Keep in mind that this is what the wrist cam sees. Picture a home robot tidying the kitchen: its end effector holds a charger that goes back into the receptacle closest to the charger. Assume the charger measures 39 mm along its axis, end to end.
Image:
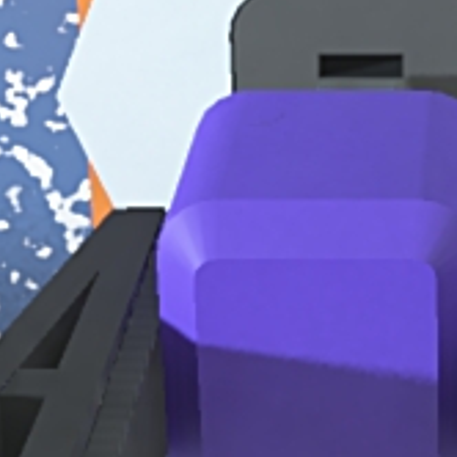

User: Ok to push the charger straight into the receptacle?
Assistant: Yes. It's lined up and straight, so guide it straight in.

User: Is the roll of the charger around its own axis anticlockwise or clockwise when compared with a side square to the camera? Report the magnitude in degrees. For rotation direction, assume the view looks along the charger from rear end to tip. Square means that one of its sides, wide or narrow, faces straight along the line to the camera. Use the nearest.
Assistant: 9° anticlockwise

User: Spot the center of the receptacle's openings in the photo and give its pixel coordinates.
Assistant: (362, 135)

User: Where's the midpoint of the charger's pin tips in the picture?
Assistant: (359, 157)

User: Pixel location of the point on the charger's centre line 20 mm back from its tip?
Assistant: (341, 278)

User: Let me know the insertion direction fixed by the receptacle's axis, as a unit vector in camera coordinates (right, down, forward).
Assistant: [0.00, -0.30, 0.95]

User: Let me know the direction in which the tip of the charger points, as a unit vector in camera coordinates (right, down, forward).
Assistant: [0.00, -0.30, 0.95]

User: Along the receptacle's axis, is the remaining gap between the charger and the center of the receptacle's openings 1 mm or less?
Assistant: no

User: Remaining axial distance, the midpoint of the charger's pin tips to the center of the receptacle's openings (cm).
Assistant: 0.39 cm

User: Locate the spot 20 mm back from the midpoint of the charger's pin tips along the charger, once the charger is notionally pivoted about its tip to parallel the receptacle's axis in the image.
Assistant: (341, 278)

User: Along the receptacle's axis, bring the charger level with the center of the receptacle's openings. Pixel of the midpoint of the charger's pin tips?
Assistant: (362, 136)

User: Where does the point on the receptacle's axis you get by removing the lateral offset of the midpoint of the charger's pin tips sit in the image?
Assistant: (359, 155)
